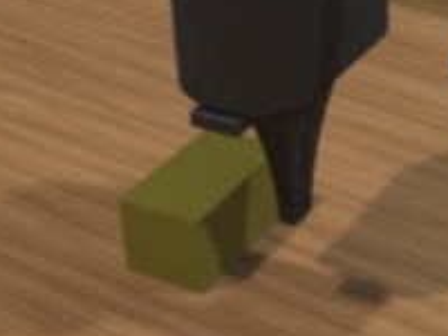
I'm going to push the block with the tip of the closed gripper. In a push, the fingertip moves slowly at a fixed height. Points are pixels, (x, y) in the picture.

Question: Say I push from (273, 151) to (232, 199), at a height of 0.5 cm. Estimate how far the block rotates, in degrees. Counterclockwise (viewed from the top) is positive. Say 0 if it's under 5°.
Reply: 0
